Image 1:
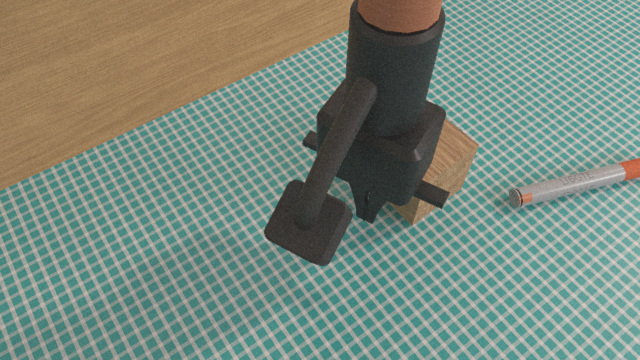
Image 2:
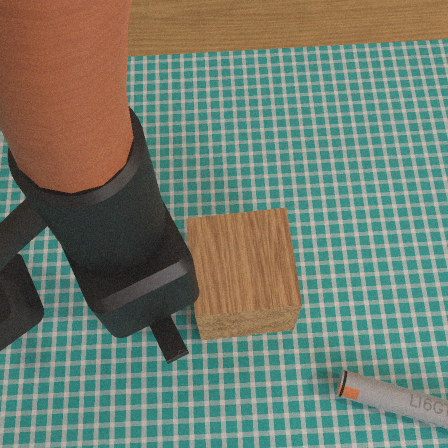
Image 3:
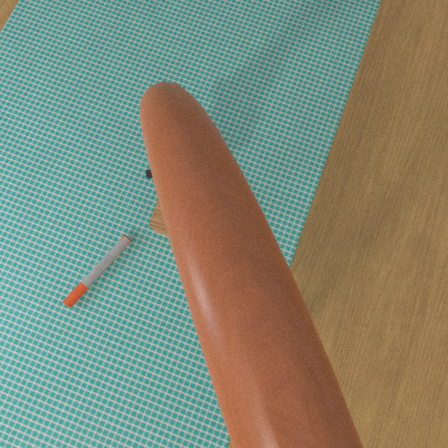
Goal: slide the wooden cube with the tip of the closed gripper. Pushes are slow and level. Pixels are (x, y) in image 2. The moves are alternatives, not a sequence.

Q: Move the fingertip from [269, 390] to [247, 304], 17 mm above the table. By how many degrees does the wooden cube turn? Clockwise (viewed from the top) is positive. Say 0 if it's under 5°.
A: 0

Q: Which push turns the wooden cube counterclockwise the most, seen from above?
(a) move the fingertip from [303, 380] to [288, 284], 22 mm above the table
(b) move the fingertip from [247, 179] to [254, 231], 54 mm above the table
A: (a)

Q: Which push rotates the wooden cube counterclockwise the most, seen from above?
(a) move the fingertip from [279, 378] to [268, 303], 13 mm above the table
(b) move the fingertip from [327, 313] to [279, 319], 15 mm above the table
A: (a)

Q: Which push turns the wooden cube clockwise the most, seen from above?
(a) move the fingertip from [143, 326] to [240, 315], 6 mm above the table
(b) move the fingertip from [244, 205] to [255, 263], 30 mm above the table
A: (b)
